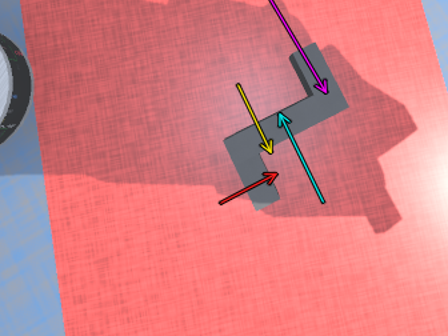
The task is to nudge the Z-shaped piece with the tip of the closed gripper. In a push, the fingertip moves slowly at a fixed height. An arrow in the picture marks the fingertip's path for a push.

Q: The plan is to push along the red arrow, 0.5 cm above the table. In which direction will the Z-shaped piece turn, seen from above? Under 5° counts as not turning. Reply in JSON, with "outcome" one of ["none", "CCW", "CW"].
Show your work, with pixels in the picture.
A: The push goes from (220, 203) to (276, 173).
In the picture, it goes mostly right.
The center of mass is at (284, 123).
The push's line passes below the center of mass.
Pushing right, below the center of mass, turns it counterclockwise.
Answer: {"outcome": "CCW"}
